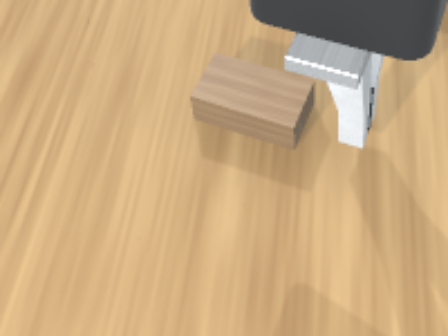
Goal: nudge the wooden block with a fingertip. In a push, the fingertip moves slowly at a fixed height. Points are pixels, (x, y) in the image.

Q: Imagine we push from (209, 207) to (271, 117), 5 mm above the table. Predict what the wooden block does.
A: It slides, and turns counterclockwise by about 25° (seen from above).
